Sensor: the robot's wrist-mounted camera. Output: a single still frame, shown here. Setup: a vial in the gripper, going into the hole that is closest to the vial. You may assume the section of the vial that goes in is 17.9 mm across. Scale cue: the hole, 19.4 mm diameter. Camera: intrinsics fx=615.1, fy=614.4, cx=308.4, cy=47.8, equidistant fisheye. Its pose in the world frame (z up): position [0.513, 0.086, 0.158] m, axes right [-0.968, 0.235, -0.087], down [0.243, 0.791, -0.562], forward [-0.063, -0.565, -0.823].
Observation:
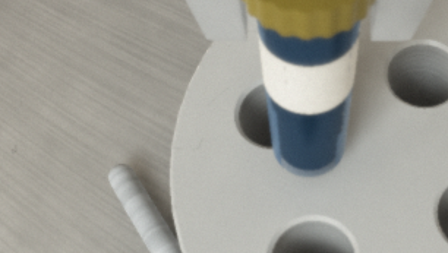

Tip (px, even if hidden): (308, 144)
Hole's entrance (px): (275, 111)
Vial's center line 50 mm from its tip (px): (308, 24)
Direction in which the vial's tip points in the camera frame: [0.00, 0.56, 0.83]
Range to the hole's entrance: 15.7 cm
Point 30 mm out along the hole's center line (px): (256, 44)

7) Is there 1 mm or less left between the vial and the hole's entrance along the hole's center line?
Yes
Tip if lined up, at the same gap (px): (274, 109)
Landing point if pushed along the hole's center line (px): (309, 146)

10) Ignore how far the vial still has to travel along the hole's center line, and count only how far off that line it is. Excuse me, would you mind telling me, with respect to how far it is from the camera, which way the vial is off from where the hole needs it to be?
Too near the camera

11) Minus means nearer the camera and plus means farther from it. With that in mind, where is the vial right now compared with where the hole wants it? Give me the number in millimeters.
-12 mm

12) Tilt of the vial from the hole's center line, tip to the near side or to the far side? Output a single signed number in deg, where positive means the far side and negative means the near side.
2

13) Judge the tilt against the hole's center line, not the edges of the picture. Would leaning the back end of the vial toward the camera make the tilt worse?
Yes

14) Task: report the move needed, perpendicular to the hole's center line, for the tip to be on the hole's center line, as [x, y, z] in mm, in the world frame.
[6.0, -12.0, 0.0]

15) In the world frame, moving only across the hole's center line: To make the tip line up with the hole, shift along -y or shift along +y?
-y

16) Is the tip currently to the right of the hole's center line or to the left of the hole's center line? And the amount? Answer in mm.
Right, 6 mm

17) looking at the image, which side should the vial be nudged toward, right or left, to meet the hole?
left

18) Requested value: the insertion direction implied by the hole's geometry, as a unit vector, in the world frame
[0.00, 0.00, -1.00]

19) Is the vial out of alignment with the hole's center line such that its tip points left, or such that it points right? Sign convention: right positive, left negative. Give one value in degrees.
-5

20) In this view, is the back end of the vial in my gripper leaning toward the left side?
No

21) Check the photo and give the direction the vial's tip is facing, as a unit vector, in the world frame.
[0.08, -0.03, -1.00]
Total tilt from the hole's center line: 5°
